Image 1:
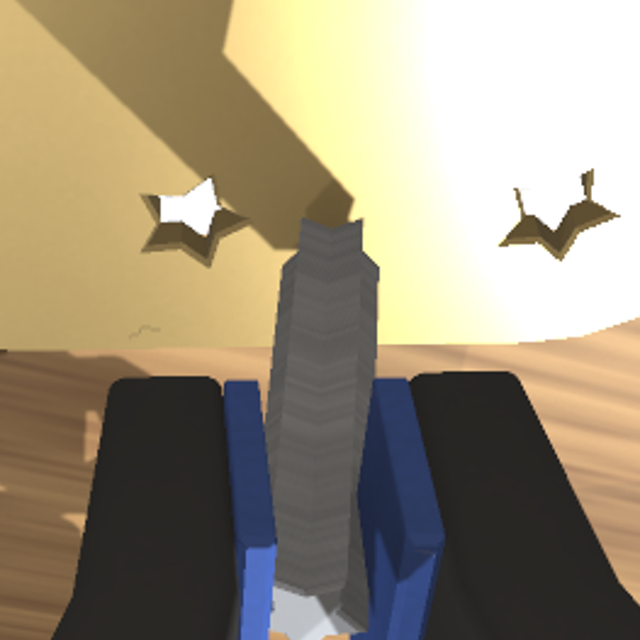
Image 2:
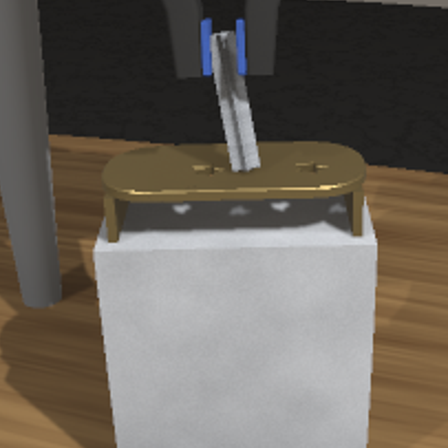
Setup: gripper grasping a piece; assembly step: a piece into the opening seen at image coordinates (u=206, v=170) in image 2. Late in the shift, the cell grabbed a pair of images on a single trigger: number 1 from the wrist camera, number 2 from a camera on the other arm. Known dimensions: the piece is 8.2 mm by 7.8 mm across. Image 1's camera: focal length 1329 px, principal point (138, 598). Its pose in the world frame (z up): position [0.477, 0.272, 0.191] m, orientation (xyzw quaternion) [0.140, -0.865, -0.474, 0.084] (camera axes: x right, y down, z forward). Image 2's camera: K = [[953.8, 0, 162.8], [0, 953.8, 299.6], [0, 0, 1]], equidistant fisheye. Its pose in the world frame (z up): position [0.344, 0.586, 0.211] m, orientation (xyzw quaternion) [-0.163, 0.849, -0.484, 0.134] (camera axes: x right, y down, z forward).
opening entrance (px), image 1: (191, 223)
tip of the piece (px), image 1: (331, 251)
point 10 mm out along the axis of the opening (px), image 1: (196, 310)
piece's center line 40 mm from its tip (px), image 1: (305, 611)
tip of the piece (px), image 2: (246, 168)
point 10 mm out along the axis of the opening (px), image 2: (205, 138)
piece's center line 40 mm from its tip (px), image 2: (220, 35)
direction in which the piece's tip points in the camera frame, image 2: [0.20, 0.91, 0.35]
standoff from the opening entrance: 1.1 mm
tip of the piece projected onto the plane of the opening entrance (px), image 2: (246, 171)
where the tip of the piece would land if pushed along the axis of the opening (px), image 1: (330, 241)
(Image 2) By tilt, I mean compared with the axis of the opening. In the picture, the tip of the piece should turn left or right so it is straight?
left
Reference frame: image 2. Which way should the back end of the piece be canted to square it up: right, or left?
It should be canted right.
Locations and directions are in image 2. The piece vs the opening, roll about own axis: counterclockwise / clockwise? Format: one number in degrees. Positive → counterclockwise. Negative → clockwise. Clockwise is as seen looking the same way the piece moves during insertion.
-14
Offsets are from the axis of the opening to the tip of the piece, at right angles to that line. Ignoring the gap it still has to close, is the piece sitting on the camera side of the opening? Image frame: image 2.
Yes
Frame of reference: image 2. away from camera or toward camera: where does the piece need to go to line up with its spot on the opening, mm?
away from camera, 2.7 mm
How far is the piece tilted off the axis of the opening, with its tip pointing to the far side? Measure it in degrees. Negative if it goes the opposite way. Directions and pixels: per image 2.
-8
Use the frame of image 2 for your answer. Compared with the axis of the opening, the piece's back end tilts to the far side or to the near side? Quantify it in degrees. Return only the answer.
far side, 8°
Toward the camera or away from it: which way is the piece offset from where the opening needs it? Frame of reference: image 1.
Away
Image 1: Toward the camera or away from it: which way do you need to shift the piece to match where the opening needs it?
Toward
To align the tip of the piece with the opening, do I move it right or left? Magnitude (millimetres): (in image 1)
left, 11.4 mm
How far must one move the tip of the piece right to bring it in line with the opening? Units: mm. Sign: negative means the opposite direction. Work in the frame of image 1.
-11.4
